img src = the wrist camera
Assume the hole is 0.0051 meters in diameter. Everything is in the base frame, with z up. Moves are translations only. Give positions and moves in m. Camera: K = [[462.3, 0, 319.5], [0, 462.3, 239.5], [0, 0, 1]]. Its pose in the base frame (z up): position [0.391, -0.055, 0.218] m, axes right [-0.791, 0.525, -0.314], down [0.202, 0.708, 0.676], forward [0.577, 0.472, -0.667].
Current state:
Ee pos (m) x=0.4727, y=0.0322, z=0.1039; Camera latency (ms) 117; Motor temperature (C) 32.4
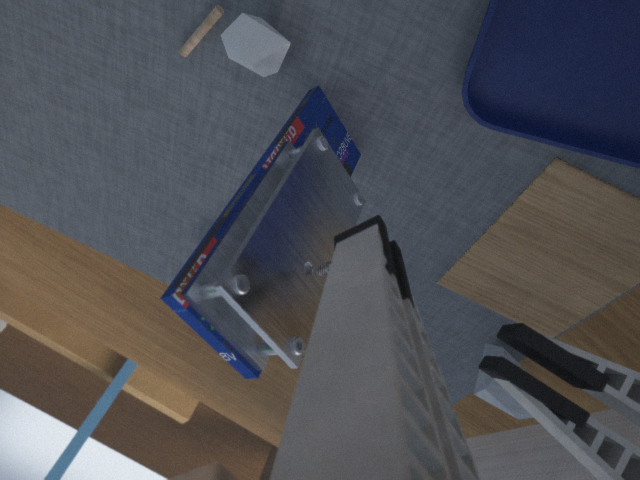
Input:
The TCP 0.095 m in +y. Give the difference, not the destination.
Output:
x=0.0000, y=0.0950, z=0.0000

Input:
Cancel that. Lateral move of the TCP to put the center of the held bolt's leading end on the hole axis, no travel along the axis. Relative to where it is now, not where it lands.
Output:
x=0.0000, y=0.0002, z=-0.0027
